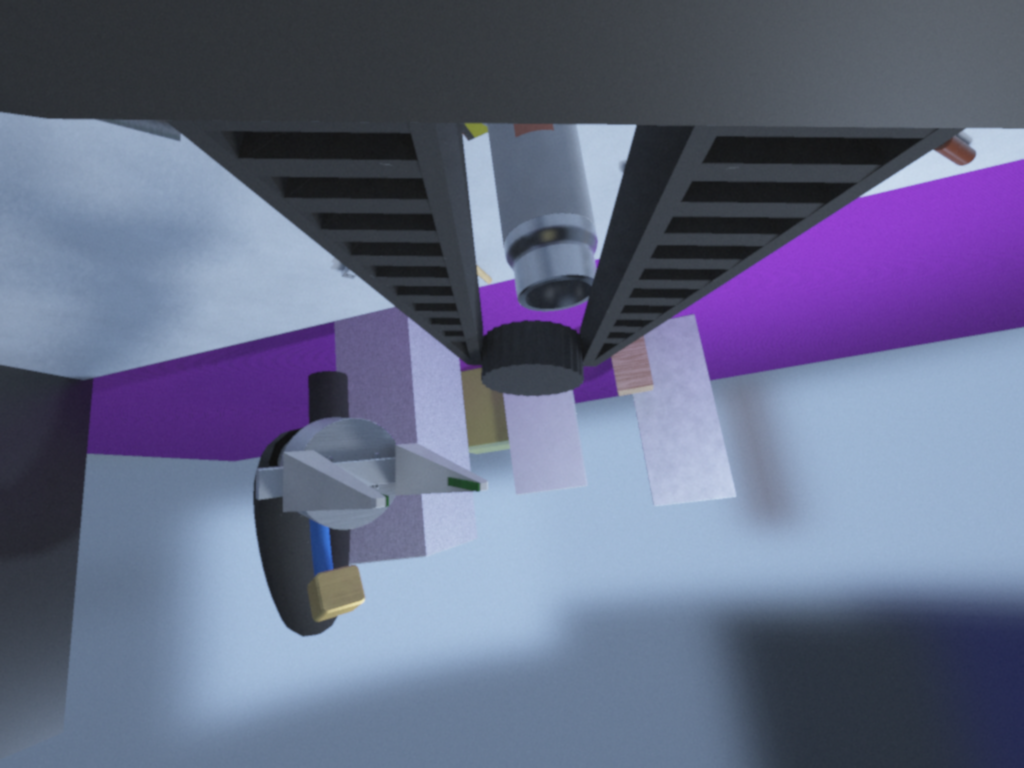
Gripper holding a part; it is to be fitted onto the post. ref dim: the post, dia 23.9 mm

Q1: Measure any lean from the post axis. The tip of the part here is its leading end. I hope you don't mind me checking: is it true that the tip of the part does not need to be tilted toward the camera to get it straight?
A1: No
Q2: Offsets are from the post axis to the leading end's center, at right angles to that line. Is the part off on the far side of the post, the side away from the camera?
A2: Yes
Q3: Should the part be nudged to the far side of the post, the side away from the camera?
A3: No
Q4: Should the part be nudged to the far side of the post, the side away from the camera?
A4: No
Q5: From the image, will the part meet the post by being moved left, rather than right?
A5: No
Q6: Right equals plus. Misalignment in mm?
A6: -9.7 mm
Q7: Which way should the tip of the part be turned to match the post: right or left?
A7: Left
